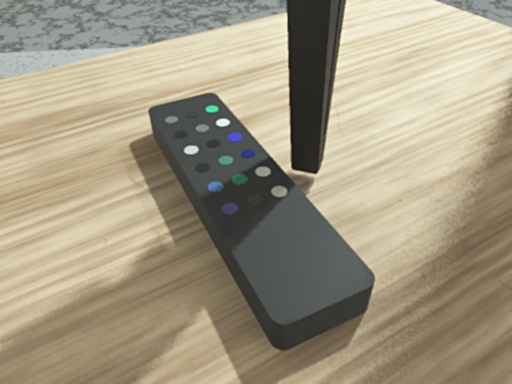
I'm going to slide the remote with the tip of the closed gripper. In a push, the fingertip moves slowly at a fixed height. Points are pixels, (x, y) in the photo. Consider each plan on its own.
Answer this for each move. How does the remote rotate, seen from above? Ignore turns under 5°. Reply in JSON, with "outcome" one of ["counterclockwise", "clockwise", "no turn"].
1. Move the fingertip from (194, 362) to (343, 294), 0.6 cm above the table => {"outcome": "counterclockwise"}
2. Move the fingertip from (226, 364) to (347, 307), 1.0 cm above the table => {"outcome": "counterclockwise"}
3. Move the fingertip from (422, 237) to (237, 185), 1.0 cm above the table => {"outcome": "clockwise"}
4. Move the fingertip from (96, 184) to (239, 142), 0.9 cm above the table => {"outcome": "clockwise"}
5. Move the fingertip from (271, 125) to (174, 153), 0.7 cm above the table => {"outcome": "counterclockwise"}
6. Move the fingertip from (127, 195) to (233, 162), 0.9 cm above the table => {"outcome": "clockwise"}
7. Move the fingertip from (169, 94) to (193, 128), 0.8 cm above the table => {"outcome": "no turn"}
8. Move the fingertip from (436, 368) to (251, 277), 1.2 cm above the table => {"outcome": "clockwise"}
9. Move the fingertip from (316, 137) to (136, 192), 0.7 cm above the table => {"outcome": "counterclockwise"}
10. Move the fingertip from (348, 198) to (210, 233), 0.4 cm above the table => {"outcome": "clockwise"}
